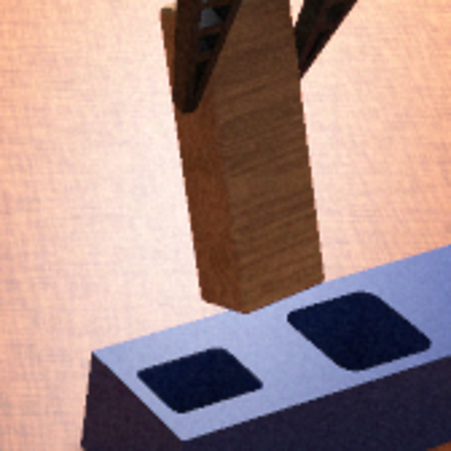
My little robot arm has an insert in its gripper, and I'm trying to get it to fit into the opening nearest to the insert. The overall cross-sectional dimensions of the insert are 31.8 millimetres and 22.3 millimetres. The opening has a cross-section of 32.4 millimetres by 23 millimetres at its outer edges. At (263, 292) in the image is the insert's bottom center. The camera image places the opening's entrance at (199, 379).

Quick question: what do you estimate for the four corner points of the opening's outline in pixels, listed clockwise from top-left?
(134, 372), (221, 346), (265, 386), (177, 414)
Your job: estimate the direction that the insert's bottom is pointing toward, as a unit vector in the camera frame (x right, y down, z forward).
[0.20, 0.92, 0.35]
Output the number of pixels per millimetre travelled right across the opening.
3.3
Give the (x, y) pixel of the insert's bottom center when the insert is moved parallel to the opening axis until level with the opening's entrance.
(248, 379)
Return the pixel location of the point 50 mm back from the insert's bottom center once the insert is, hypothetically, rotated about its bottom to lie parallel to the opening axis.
(288, 147)
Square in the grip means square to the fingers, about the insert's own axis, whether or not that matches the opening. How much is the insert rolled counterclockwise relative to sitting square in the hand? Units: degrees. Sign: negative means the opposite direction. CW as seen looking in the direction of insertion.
-2
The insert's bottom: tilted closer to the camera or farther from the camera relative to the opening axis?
closer
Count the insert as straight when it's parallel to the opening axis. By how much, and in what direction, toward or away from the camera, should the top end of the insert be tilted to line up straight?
12° toward the camera
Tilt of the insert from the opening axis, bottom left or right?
right
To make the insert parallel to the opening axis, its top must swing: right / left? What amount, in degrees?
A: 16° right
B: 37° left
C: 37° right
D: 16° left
A
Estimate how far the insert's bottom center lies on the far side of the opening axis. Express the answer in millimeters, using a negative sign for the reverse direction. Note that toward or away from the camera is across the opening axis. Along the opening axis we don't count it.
4.1
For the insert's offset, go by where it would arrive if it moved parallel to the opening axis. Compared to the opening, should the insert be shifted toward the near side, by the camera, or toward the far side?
Toward the near side, 4.1 mm.
